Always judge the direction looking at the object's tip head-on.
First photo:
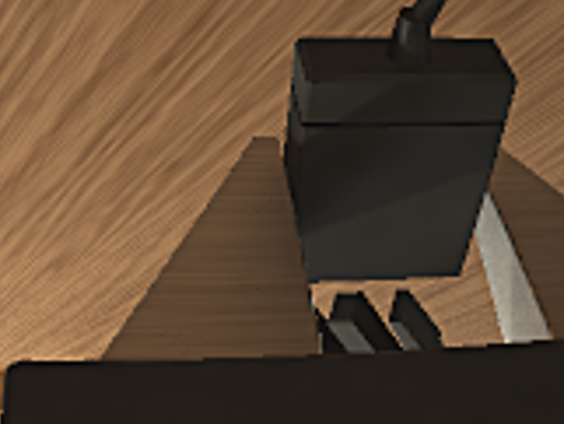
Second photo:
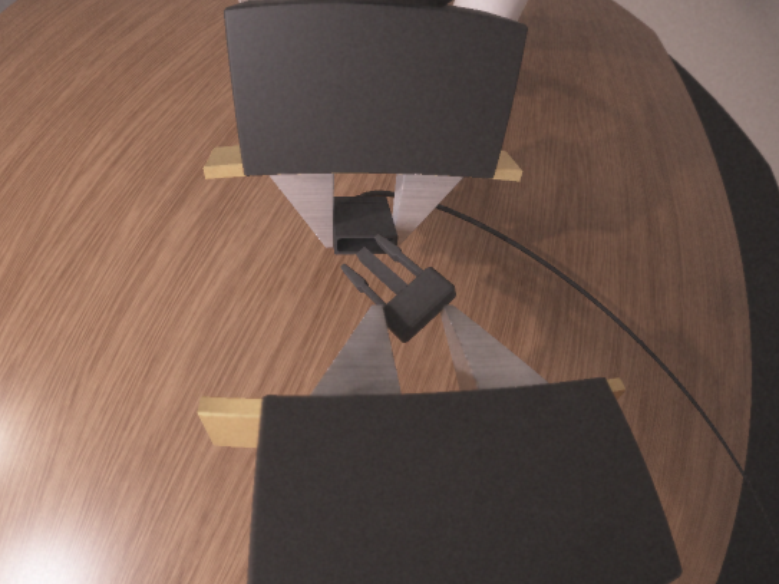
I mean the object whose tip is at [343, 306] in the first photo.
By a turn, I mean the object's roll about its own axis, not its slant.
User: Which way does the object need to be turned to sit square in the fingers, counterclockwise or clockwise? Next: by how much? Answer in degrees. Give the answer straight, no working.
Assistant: counterclockwise, 27°
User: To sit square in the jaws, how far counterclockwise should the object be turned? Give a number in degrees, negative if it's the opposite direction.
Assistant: 27
